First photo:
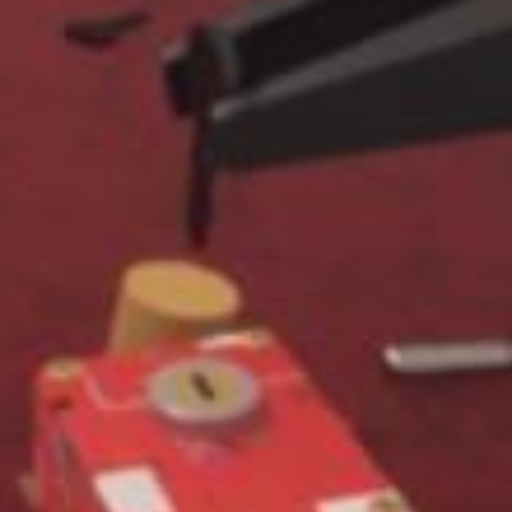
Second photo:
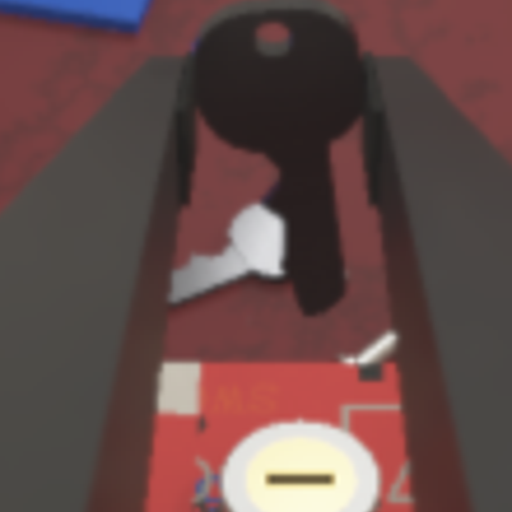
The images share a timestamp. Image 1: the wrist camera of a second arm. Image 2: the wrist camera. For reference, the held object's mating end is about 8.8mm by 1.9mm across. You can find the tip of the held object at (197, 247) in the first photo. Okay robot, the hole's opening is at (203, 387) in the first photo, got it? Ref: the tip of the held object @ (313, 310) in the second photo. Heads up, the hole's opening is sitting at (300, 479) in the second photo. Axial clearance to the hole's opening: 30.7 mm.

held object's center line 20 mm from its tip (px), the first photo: (205, 154)
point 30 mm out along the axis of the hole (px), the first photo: (215, 251)
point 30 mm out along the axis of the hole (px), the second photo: (303, 331)
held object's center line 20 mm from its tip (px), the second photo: (294, 182)
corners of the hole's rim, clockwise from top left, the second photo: (266, 472), (334, 472), (335, 486), (266, 486)
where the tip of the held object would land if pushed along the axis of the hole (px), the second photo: (309, 462)
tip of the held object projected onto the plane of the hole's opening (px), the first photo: (186, 386)
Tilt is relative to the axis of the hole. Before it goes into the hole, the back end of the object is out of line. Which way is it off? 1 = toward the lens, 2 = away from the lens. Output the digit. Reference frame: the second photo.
2
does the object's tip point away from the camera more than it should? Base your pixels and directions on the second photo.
no
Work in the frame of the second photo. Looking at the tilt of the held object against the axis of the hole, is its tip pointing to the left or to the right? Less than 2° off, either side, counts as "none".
right
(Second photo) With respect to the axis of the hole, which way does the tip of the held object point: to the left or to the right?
right
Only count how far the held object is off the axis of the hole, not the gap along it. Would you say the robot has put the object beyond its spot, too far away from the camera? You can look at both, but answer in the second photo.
Yes
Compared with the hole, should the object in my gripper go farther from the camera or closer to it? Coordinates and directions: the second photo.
It should go closer to the camera.
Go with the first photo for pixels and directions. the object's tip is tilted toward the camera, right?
no
